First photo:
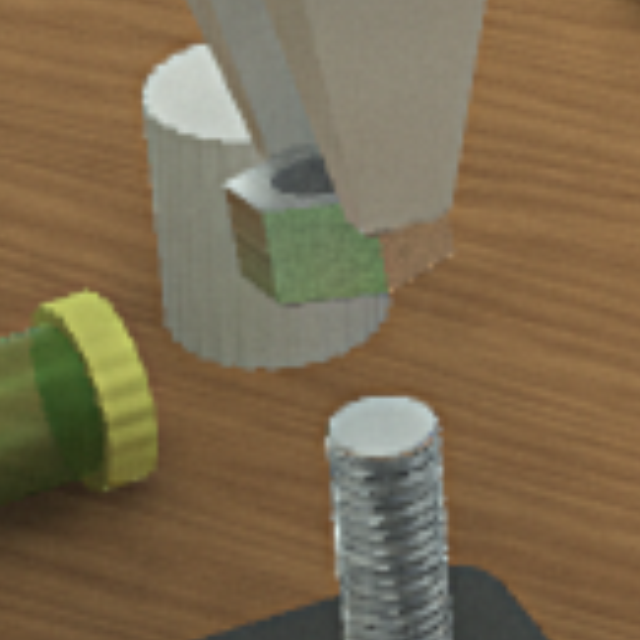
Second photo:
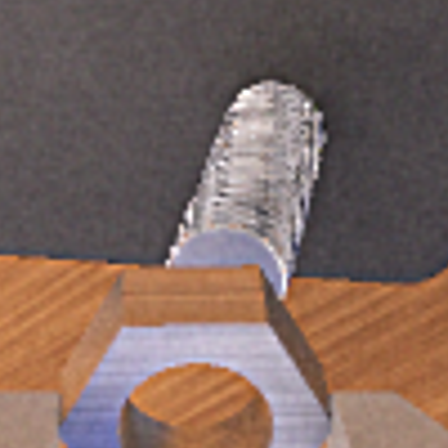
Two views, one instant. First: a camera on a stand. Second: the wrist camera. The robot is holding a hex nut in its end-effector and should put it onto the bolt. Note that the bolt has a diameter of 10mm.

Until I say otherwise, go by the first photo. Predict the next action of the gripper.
Swing the hex nut's back end 5° right and 10° to the near side, pivoting on its leading end. Move the hex nut 2.0 mm right and 0.7 mm to the far side. Then slide it straight on.
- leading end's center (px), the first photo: (348, 266)
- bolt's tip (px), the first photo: (382, 424)
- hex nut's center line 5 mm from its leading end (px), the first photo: (338, 211)
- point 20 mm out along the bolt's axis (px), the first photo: (368, 225)
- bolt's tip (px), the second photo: (226, 279)
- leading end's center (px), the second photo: (191, 365)
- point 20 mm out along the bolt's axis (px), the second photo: (182, 416)
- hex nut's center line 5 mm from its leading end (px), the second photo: (194, 402)
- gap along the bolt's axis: 16.6 mm
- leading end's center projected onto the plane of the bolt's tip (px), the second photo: (227, 257)
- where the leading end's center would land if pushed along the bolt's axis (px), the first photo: (360, 430)
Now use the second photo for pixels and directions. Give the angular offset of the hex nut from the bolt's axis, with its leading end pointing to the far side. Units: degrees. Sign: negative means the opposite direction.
4
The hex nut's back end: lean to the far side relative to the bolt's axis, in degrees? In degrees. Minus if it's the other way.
-4
